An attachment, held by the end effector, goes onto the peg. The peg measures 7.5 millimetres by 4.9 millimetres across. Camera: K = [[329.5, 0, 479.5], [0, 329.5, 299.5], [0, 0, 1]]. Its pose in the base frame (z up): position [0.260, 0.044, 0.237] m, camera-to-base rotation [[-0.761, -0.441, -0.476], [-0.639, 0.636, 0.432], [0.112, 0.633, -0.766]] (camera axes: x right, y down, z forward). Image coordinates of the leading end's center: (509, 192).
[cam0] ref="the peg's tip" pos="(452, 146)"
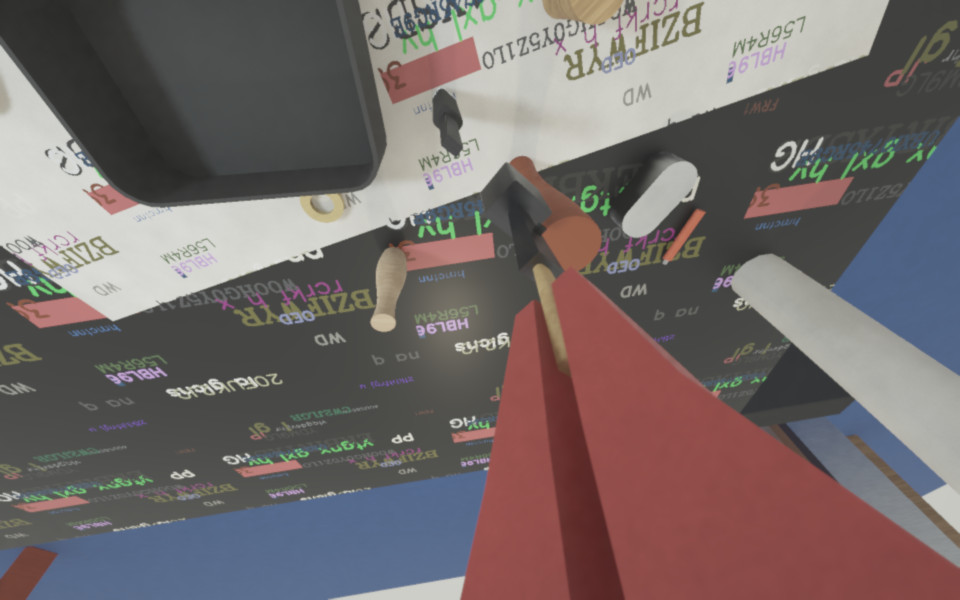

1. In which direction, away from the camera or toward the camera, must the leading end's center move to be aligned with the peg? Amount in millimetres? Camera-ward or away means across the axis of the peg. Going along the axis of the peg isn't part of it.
Toward, 25 mm
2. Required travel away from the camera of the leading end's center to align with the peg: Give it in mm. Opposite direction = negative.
-25
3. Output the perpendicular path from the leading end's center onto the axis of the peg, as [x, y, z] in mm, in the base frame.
[29.0, 1.0, 0.0]
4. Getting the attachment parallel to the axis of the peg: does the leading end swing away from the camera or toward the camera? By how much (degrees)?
Toward, 2°
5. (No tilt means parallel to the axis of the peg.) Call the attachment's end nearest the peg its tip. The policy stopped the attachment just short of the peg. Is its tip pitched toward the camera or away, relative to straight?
Its tip is pitched away from the camera.
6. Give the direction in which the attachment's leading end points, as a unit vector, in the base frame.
[-0.04, 0.00, -1.00]
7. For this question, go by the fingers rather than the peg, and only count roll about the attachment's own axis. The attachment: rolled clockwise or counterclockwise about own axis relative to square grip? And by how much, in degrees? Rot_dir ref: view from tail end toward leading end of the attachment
0°
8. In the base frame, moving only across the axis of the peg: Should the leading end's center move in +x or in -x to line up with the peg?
+x
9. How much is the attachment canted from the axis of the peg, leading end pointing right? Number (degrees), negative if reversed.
+1
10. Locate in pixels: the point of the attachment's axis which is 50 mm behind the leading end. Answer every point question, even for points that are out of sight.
(534, 253)
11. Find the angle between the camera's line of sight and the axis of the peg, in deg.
15°
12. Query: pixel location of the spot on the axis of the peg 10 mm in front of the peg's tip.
(453, 154)
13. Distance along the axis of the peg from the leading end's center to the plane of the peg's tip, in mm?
Hard to tell when looking along the axis: about 0 to 6 mm. A look from the side would help.
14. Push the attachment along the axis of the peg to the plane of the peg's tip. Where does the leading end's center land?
(508, 189)
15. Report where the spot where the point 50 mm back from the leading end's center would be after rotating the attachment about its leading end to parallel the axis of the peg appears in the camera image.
(539, 255)
